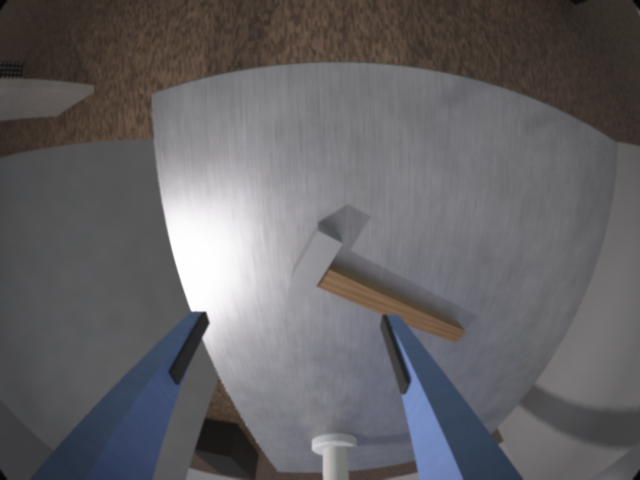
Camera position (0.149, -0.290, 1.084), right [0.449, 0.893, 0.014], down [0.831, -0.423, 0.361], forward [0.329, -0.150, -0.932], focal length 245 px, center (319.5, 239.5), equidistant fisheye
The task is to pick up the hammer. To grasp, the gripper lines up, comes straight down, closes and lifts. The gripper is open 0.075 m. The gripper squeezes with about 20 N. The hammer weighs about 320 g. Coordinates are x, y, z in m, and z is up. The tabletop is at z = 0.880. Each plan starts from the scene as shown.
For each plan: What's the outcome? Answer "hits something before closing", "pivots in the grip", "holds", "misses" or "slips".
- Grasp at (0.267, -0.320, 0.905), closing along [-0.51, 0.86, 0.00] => misses
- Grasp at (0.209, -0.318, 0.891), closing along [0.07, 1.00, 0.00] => slips
